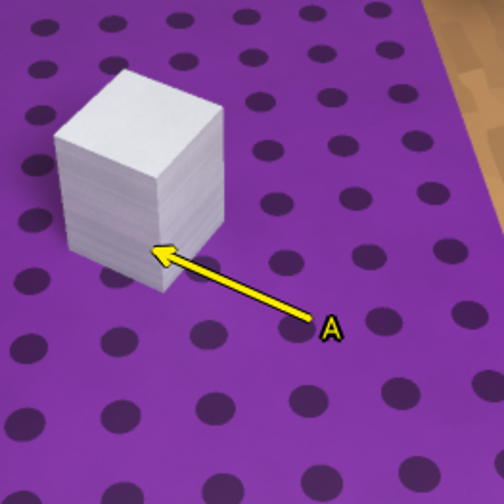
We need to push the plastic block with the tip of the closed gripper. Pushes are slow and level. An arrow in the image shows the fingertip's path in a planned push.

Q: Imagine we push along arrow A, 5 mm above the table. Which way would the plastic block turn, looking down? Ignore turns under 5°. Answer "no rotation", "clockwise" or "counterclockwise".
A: clockwise
